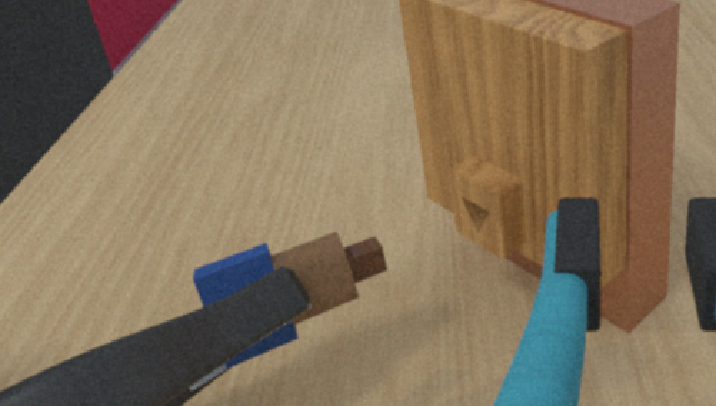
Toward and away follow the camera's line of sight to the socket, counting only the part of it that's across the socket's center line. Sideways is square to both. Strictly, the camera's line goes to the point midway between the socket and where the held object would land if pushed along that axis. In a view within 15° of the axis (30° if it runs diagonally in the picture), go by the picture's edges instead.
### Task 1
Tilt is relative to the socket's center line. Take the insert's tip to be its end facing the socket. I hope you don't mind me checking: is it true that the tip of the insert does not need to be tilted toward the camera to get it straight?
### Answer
Yes

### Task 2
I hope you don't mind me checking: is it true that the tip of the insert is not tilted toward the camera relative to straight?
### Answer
No

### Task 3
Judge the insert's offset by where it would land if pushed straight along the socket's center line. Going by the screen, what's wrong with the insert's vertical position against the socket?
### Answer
It's high

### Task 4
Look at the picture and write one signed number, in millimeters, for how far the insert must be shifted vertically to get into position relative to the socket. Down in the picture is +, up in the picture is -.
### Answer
+5.9 mm

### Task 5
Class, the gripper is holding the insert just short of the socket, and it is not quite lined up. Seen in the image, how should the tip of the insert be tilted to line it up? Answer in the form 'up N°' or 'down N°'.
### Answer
up 10°

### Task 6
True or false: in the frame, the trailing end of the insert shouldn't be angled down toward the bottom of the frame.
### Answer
False

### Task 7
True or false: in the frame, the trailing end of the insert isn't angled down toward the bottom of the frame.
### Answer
True

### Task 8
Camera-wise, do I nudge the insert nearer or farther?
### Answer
nearer

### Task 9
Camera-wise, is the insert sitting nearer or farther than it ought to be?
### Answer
farther

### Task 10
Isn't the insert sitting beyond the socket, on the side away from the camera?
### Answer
Yes
